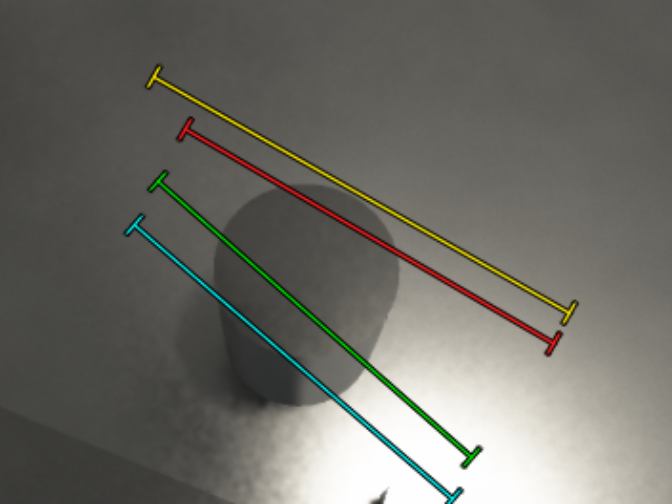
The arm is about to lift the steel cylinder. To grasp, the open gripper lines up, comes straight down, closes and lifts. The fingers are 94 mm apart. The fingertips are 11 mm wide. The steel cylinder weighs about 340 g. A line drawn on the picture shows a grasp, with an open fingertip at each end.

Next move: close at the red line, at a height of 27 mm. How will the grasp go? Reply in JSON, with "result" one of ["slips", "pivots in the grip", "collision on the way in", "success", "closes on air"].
{"result": "slips"}
